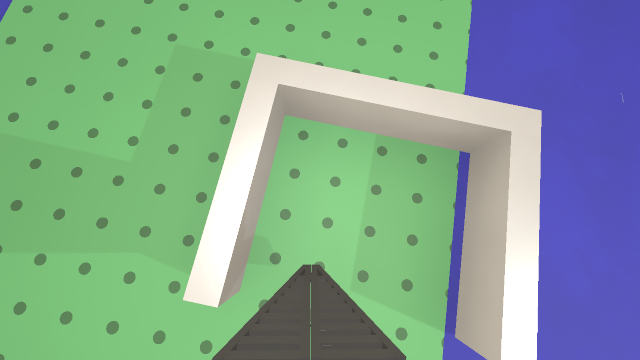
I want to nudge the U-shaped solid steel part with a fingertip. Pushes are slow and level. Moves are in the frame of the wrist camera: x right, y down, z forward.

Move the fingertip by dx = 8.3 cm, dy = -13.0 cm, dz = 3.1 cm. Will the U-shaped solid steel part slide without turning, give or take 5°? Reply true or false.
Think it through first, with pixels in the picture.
The push goes from (311, 275) to (445, 48).
In the picture, it goes mostly up.
The center of mass is at (377, 169).
The push's line passes through the center of mass.
Pushing up, through the center of mass, slides it with almost no turn.
Answer: true

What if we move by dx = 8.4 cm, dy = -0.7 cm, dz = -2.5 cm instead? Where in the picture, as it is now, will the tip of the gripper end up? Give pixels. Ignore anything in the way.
(514, 280)

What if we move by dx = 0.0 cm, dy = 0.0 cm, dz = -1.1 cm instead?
(310, 284)

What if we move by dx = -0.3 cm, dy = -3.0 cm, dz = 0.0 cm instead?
(305, 216)
